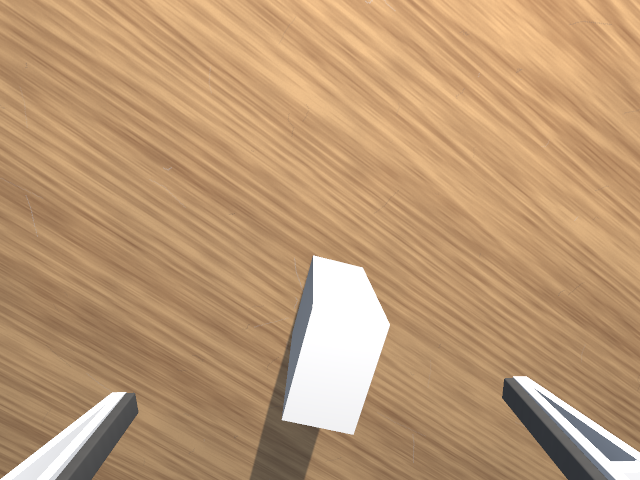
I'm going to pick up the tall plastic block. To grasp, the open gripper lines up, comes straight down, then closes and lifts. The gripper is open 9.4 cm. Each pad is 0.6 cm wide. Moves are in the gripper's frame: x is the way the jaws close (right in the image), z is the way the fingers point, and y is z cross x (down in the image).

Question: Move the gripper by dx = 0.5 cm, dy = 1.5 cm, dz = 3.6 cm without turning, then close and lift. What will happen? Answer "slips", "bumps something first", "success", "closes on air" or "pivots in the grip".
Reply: closes on air

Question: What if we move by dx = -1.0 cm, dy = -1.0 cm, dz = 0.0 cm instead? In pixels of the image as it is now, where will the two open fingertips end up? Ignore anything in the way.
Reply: (92, 367) and (468, 352)

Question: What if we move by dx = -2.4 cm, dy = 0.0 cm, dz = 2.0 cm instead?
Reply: (93, 360) and (391, 349)
